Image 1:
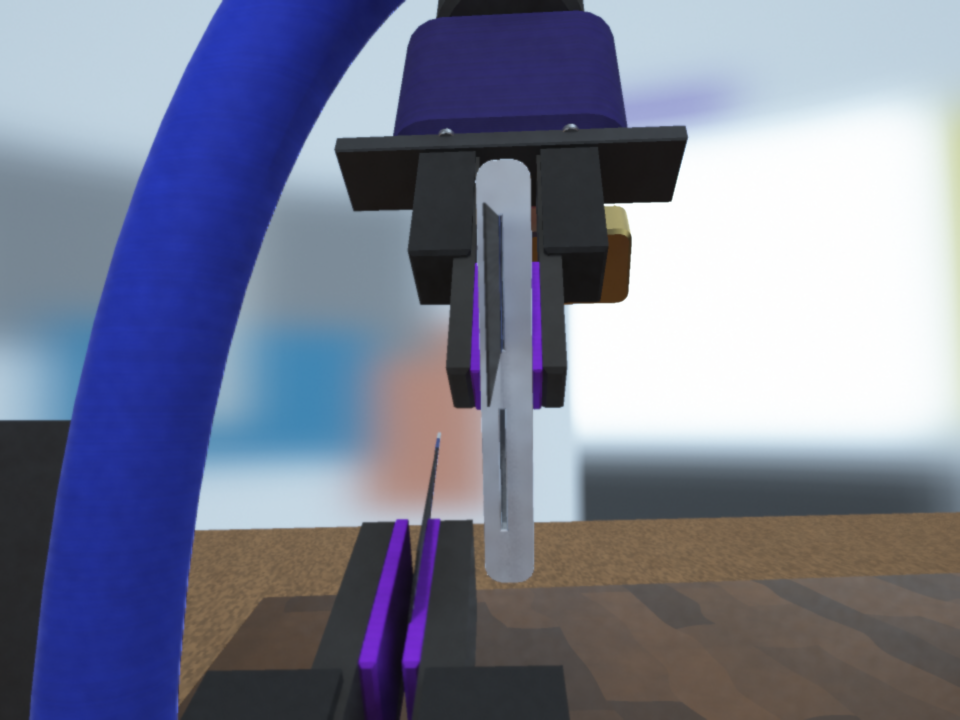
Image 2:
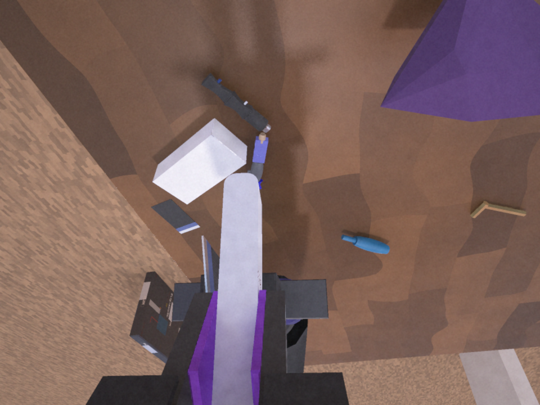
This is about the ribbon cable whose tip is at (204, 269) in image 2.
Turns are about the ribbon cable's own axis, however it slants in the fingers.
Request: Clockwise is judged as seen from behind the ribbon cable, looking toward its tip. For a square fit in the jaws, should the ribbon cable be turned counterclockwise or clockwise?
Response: Counterclockwise
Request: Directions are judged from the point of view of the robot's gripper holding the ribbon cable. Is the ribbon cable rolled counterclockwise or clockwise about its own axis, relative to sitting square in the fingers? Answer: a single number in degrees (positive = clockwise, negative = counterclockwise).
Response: 9
